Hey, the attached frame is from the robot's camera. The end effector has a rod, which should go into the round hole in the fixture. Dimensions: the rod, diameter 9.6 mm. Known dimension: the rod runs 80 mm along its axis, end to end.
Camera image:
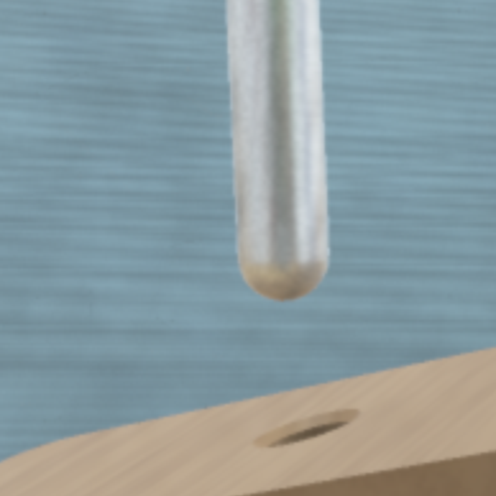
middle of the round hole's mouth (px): (306, 428)
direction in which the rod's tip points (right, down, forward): [0.05, 1.00, 0.07]

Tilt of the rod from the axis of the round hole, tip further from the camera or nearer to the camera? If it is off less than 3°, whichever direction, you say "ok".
ok
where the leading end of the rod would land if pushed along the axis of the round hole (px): (326, 433)
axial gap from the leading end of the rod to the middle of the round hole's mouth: 14.7 mm

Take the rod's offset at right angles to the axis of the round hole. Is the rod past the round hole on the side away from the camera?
No
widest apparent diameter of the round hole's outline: 94 px
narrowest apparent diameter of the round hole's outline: 17 px
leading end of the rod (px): (285, 300)

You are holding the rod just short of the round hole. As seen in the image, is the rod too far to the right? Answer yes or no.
Yes
